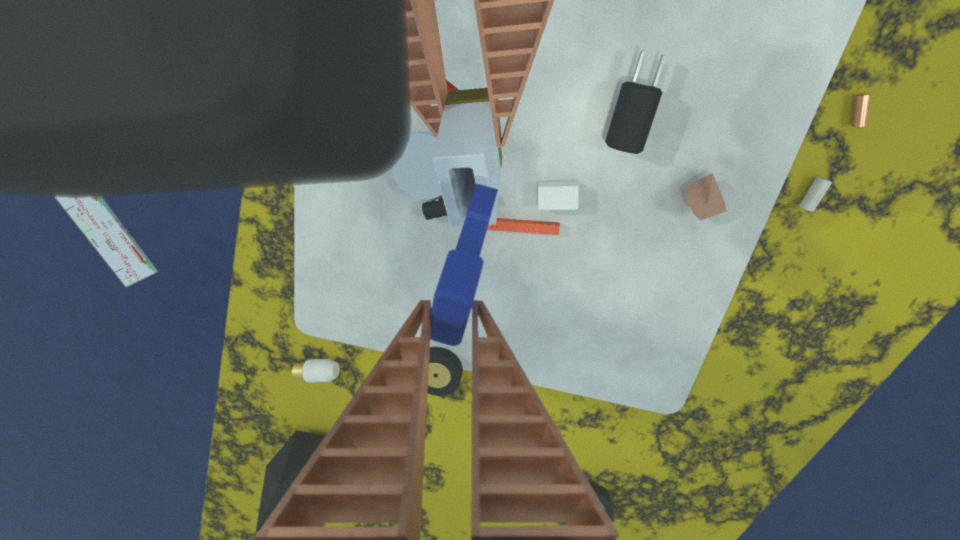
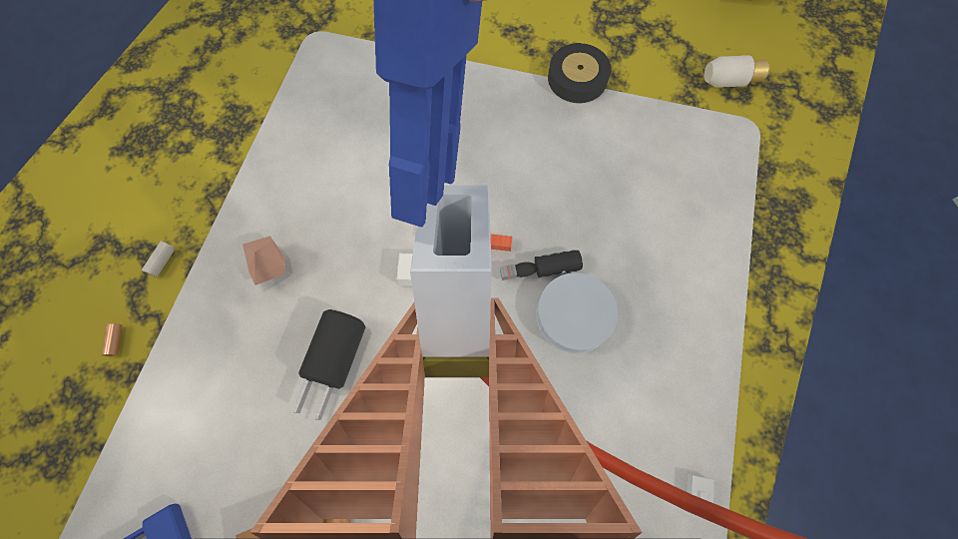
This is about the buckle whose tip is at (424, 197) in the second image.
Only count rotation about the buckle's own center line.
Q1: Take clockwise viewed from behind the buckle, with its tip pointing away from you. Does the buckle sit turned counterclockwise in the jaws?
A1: no
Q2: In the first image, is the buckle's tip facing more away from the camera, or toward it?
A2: away
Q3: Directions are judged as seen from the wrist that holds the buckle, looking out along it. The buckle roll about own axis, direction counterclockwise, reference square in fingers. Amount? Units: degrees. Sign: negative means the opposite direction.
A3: -9
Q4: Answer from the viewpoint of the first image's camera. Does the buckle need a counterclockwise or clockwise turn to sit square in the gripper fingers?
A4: counterclockwise
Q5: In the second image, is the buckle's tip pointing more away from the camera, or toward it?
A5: away
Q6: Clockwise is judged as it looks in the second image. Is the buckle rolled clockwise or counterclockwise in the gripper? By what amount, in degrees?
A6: clockwise, 9 degrees
